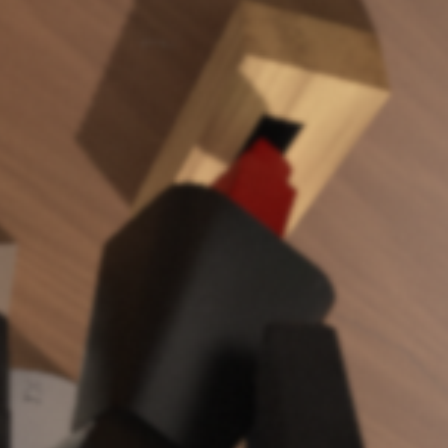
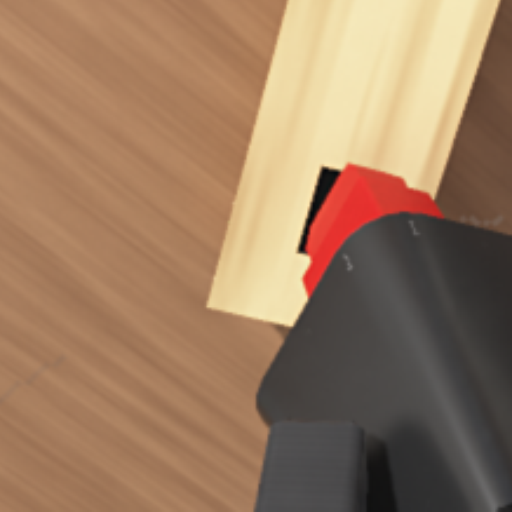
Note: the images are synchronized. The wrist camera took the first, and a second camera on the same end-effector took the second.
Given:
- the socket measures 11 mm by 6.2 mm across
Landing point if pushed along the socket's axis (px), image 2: (348, 192)
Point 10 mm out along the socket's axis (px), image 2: (330, 273)

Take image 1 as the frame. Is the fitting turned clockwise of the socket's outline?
Yes.

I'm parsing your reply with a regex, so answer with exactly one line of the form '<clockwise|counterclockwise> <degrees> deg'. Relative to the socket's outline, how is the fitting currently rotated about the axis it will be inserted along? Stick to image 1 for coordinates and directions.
clockwise 13 deg
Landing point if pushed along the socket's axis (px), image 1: (256, 156)
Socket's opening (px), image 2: (337, 216)
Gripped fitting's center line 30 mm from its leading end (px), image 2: (449, 414)
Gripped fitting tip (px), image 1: (257, 163)

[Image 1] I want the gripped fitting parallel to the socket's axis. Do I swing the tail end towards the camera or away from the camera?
Away
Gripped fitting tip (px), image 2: (348, 199)

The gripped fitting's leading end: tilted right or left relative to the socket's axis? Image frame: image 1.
Right

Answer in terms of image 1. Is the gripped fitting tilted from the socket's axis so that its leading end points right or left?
Right

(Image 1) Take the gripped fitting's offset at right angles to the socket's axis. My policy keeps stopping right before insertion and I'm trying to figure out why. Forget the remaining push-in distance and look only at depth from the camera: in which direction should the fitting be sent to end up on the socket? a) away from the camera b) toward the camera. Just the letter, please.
b

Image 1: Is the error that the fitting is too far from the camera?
Yes
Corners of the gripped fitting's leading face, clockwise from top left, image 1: (227, 167), (261, 138), (288, 159), (253, 187)
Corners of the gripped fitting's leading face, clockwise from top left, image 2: (347, 162), (385, 172), (348, 235), (311, 226)
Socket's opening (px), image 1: (268, 143)
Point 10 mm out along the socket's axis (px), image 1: (274, 204)

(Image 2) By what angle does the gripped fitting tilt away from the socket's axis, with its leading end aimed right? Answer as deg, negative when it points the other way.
-20
